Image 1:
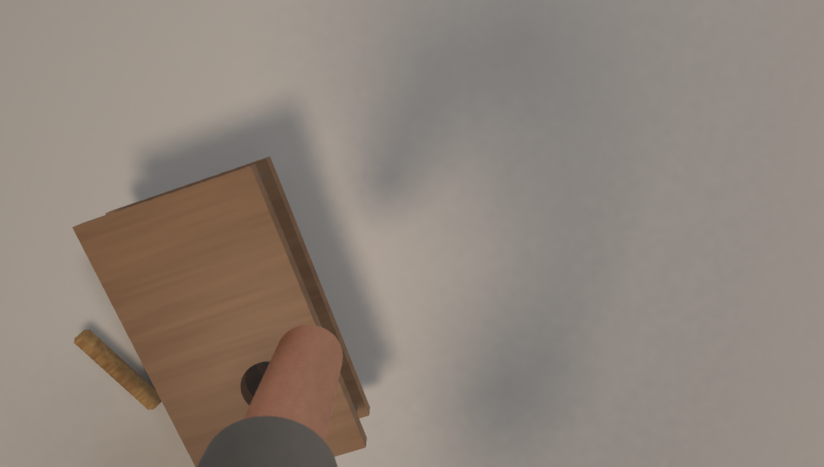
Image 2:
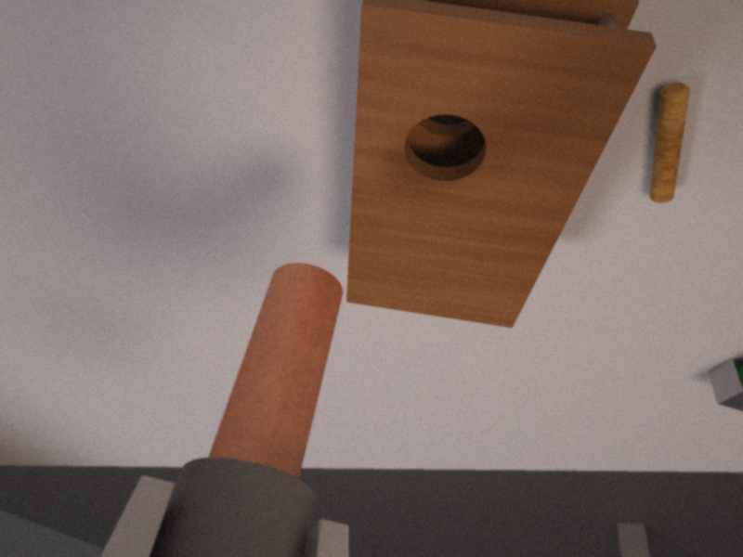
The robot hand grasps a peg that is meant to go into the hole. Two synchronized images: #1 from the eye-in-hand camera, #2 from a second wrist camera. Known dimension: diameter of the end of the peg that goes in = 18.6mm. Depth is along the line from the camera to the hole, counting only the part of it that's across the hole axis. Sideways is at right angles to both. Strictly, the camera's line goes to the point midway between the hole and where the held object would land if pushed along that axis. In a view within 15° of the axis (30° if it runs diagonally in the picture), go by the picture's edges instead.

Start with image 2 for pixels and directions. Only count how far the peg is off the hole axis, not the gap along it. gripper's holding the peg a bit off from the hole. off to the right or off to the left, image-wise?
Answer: to the left
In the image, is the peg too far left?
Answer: Yes
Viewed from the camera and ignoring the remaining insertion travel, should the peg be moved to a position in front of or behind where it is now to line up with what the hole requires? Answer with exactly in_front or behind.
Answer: in_front
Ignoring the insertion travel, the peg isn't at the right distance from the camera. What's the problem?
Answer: It's too far from the camera.
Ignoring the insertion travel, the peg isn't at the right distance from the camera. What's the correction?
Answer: Bring it closer to the camera.
